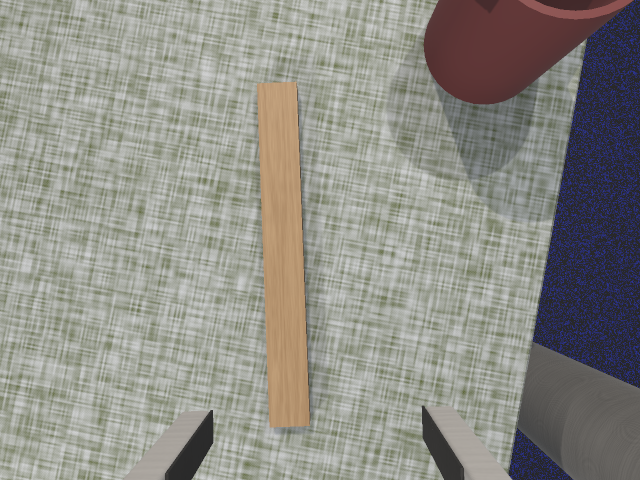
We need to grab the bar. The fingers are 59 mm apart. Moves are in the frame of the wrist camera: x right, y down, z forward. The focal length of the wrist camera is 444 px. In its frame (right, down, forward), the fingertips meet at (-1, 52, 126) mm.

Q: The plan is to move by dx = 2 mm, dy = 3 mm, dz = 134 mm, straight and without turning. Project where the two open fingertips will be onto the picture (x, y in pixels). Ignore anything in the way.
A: (271, 335) and (372, 333)

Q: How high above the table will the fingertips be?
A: 21 mm

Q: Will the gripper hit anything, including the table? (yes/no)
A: no
